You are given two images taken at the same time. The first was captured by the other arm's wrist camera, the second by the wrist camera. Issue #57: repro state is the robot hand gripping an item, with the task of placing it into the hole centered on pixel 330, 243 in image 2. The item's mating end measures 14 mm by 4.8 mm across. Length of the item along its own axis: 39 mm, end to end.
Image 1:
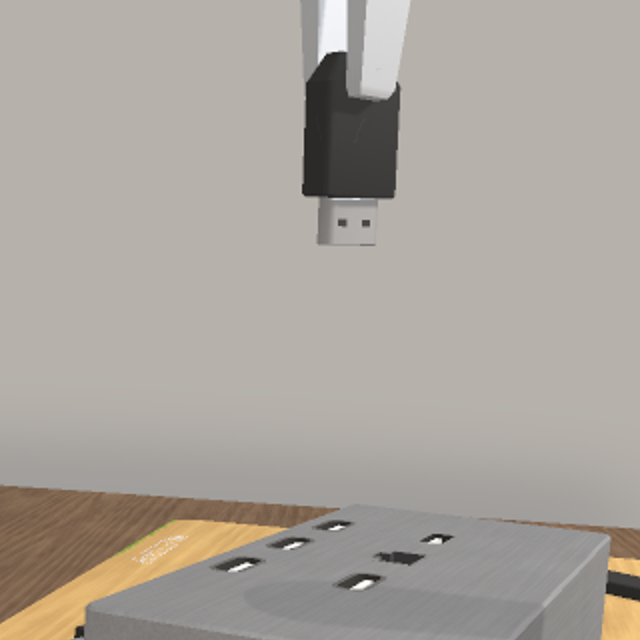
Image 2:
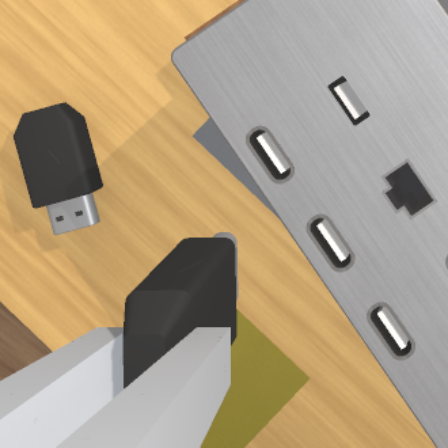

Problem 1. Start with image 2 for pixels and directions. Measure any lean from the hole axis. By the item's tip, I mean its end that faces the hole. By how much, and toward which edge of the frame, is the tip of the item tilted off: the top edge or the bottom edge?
4° toward the top edge
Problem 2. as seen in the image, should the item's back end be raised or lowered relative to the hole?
it should be raised.
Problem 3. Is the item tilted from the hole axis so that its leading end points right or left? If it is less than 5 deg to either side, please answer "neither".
neither
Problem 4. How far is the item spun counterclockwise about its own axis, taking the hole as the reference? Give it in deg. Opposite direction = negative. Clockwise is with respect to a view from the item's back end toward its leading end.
-34
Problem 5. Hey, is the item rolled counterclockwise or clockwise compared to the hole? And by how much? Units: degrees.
34 deg clockwise
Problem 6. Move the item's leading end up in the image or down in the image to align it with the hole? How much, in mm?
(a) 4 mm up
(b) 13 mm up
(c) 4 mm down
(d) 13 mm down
d
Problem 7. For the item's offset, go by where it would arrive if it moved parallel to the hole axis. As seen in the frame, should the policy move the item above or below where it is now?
Below
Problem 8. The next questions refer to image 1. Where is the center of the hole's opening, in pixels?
(290, 543)
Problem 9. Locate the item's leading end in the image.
(346, 245)
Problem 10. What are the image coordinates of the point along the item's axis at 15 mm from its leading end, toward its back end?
(349, 172)
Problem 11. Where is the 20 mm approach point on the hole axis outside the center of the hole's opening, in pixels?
(296, 448)
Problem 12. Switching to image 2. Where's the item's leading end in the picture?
(224, 268)
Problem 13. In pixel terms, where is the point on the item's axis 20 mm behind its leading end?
(188, 315)
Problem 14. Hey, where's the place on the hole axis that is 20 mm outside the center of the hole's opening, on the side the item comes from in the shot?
(311, 267)
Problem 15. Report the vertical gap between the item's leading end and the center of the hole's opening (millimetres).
63
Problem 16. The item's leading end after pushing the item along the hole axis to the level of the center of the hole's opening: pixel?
(309, 190)
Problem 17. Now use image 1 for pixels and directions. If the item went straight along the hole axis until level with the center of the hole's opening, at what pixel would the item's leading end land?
(327, 535)
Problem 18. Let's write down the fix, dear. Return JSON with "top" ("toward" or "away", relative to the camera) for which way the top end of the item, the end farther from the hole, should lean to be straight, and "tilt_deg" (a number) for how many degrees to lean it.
{"top": "away", "tilt_deg": 4}
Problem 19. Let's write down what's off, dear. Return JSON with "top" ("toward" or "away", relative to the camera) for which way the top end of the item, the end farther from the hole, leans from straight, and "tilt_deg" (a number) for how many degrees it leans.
{"top": "toward", "tilt_deg": 4}
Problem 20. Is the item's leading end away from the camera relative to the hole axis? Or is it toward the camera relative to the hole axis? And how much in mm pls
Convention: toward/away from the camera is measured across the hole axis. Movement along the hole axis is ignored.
12 mm away
